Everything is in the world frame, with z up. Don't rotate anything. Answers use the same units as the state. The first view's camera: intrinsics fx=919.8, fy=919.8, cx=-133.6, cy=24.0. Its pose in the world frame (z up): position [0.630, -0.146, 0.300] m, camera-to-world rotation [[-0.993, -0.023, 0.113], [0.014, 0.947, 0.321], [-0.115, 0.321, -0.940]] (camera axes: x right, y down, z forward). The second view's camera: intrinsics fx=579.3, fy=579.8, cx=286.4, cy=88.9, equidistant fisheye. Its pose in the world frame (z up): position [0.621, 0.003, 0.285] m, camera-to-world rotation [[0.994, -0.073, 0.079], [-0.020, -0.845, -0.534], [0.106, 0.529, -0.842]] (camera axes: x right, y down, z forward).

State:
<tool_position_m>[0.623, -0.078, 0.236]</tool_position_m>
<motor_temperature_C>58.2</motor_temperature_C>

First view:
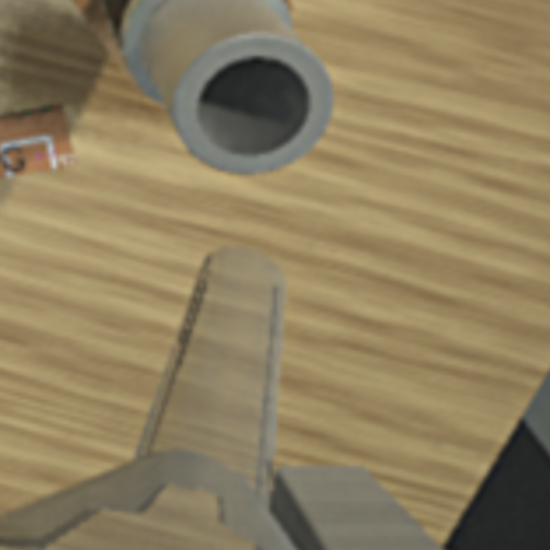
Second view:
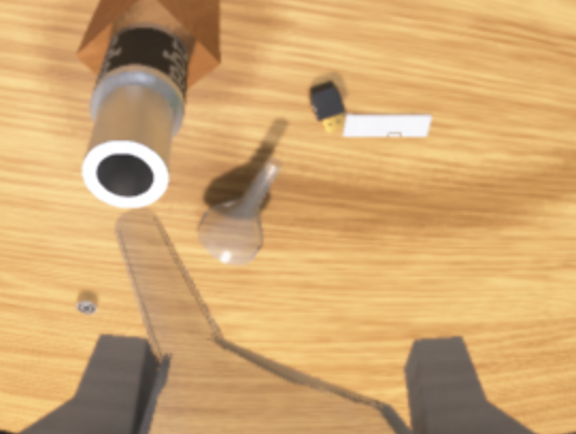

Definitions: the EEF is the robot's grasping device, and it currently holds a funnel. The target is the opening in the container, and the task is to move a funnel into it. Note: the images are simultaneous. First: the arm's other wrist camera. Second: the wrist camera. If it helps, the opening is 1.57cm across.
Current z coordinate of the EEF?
0.236
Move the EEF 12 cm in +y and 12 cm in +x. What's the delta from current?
[0.120, 0.120, 0.000]
